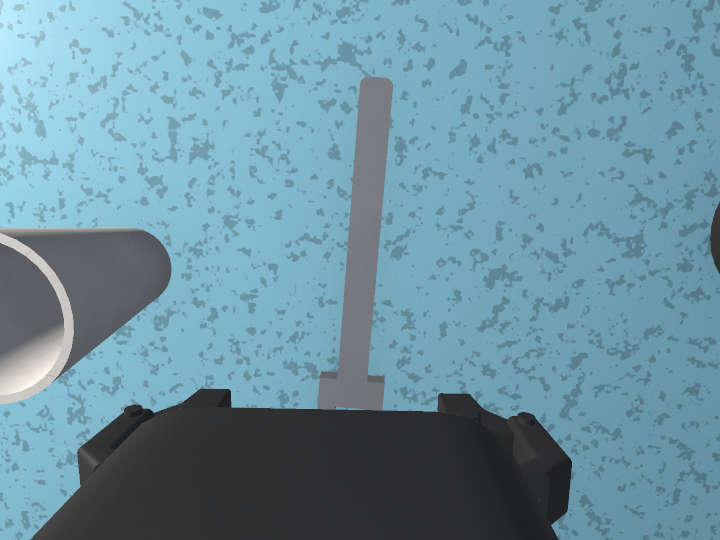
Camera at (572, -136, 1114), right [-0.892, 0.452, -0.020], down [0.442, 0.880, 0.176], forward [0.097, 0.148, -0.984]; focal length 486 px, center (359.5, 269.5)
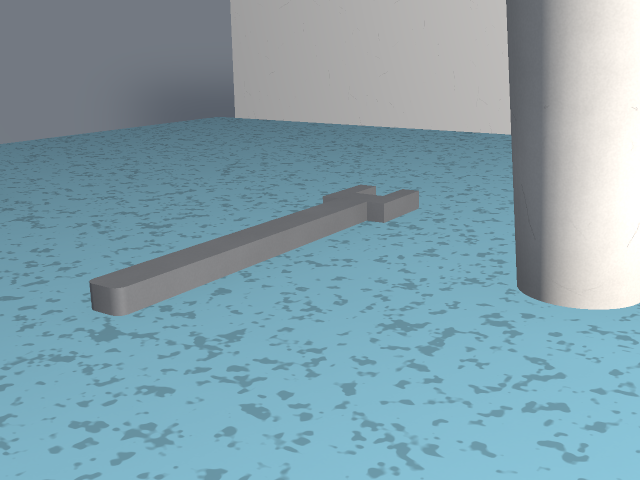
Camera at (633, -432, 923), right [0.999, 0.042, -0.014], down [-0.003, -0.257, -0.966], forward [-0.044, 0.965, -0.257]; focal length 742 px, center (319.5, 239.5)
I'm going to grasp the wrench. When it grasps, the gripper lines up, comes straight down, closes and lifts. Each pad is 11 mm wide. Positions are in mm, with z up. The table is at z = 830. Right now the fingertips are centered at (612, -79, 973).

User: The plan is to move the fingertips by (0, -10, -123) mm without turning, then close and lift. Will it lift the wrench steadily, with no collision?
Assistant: No.
